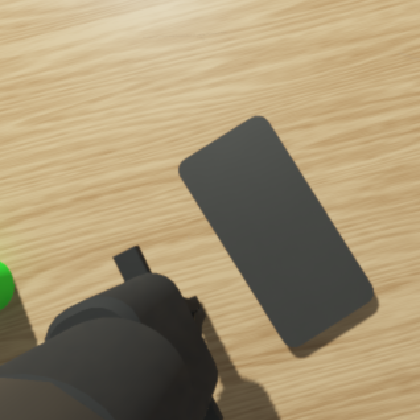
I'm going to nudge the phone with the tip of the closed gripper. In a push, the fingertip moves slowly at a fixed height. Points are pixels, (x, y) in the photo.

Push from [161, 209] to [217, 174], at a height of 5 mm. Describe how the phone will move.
It slides, and turns clockwise by about 15° (seen from above).

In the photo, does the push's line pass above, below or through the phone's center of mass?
Above it

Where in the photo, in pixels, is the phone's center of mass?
[275, 230]
